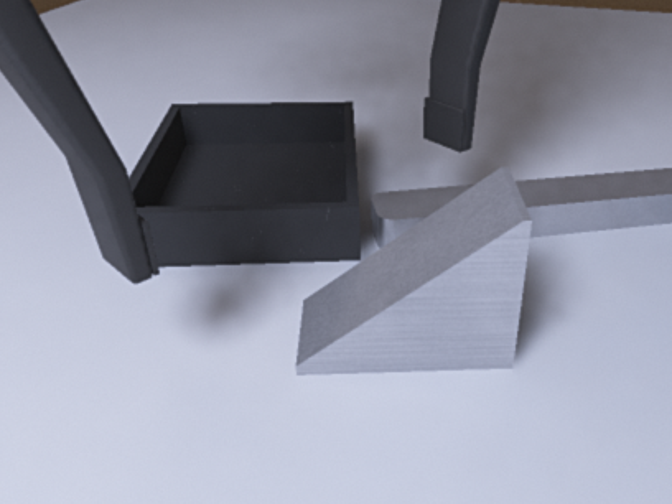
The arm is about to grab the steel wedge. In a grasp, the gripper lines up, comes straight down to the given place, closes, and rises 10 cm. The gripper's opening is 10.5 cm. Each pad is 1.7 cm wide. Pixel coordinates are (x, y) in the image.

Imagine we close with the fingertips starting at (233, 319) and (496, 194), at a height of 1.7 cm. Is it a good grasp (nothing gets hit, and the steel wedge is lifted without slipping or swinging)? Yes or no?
No
